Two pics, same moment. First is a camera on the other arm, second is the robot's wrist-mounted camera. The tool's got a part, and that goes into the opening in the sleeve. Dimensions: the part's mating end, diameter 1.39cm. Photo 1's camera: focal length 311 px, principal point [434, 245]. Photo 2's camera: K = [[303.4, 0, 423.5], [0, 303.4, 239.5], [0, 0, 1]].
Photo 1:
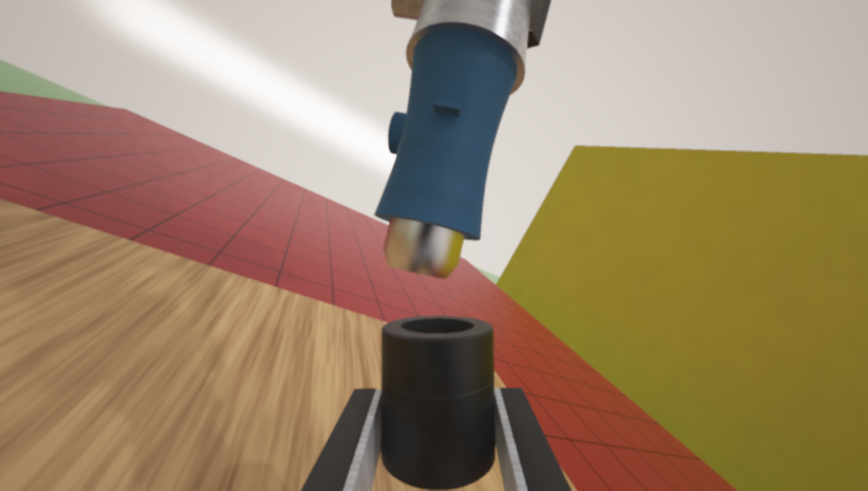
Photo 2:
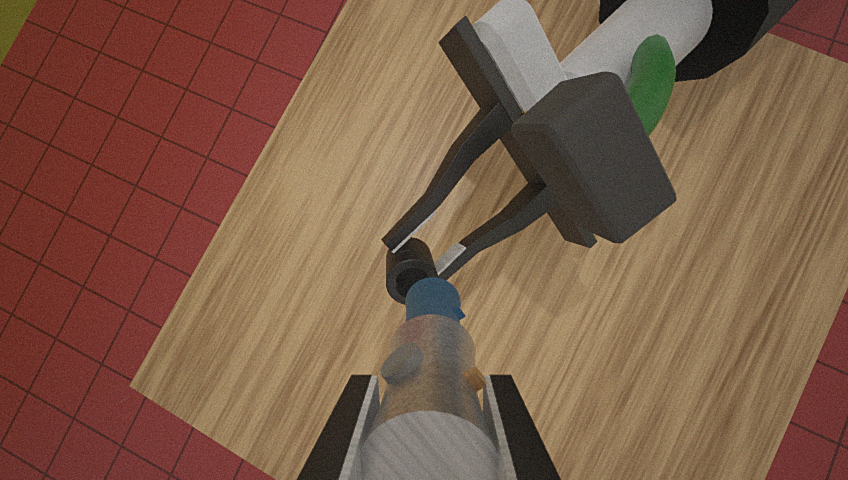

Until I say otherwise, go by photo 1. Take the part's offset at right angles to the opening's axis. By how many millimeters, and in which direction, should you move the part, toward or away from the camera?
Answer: 6.0 mm away from the camera

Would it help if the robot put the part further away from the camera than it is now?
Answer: Yes

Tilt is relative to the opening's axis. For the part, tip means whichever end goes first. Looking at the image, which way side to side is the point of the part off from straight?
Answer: Left

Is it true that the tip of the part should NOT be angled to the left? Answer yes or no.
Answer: yes

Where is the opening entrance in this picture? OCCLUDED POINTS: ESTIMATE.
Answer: [437, 325]

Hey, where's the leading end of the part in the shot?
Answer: [417, 271]

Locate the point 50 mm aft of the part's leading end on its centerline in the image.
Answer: [477, 11]

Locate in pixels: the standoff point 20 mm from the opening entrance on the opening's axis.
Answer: [436, 224]

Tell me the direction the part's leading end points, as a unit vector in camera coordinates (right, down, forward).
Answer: [-0.22, 0.97, -0.05]

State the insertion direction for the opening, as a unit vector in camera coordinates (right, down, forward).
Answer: [0.01, 1.00, -0.05]

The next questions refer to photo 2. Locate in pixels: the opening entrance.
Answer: [412, 283]

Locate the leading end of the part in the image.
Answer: [433, 294]

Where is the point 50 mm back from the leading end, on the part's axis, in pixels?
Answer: [431, 385]

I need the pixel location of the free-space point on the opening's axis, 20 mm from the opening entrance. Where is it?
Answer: [417, 313]

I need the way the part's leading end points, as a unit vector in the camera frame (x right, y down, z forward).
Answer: [0.04, -0.22, 0.97]

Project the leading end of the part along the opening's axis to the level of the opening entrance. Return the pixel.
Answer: [429, 280]

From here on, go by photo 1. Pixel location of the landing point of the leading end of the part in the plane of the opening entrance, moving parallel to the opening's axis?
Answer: [417, 332]

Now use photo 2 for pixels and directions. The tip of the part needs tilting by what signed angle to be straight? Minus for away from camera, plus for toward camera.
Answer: +11°

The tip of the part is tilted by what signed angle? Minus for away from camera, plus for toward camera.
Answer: -11°
